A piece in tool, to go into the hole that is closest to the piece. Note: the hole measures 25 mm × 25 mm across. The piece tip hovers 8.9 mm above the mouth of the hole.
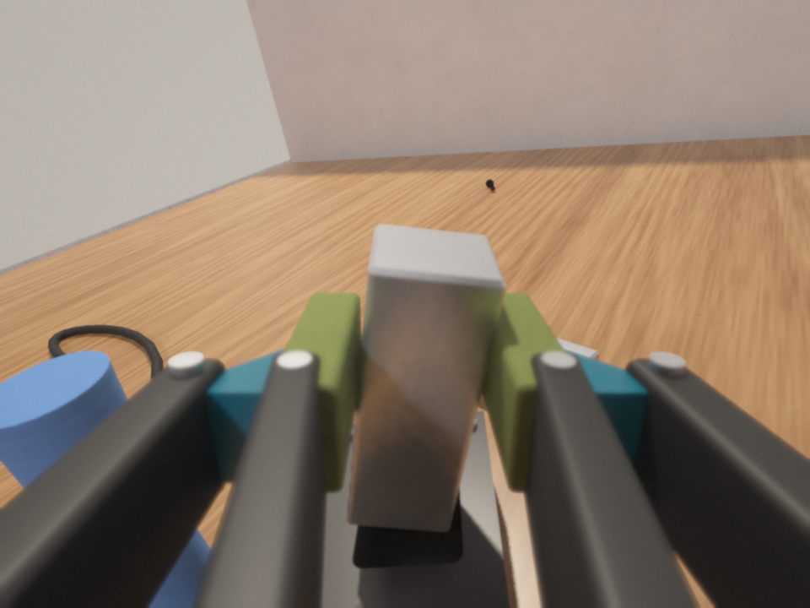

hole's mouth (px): (409, 517)
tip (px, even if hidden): (398, 488)
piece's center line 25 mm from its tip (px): (411, 404)
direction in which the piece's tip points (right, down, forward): [-0.11, 0.88, 0.47]
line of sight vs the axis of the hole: 40°
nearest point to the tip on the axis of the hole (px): (402, 490)
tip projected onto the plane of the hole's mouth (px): (405, 514)
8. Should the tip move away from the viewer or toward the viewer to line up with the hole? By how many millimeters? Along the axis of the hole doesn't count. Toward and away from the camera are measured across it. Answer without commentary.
0.9 mm toward
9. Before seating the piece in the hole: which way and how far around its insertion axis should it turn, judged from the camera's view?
clockwise 3°
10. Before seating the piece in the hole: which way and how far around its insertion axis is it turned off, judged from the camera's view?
counterclockwise 3°
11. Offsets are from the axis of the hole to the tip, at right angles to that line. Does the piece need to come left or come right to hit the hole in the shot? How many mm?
Right, 0.8 mm
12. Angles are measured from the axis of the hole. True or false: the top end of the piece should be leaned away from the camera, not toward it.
True
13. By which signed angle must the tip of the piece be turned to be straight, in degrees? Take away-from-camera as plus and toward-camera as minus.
-4°
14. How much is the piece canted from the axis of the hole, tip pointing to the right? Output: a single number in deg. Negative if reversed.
-16
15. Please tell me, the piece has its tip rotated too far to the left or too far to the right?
Too far to the left.
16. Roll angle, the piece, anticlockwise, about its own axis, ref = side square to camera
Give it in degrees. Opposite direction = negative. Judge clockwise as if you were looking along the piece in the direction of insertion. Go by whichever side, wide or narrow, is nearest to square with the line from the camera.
+6
